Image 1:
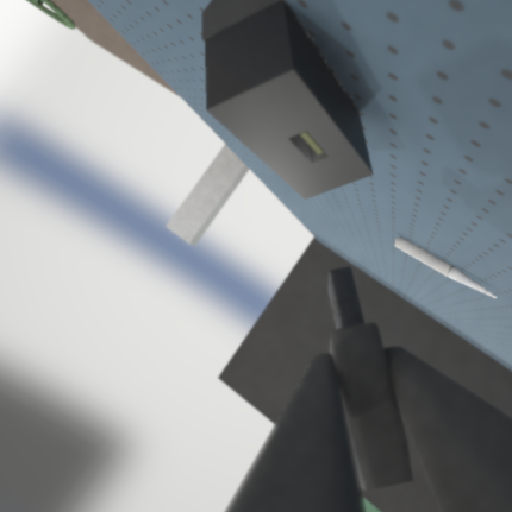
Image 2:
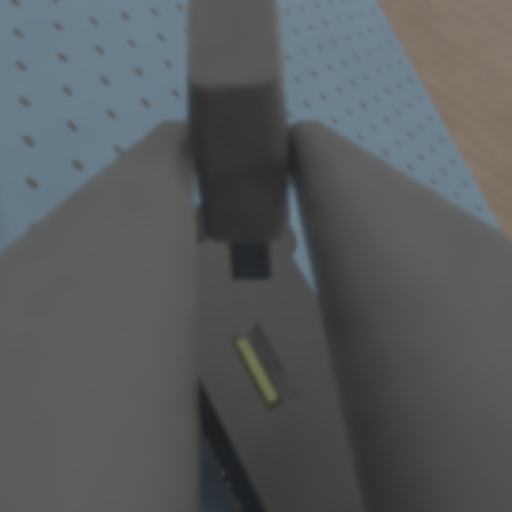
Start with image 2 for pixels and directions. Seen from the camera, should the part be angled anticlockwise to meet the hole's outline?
Yes

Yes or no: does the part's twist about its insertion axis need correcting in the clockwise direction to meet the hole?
No

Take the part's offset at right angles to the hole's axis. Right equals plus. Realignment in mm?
2.5 mm

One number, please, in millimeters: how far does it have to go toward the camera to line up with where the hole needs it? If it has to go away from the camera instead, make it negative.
+3.0 mm

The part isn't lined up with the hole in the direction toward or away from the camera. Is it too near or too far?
Too far

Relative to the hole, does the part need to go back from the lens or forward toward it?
Forward toward the lens, 3.0 mm.

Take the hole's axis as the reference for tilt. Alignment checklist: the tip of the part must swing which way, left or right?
left
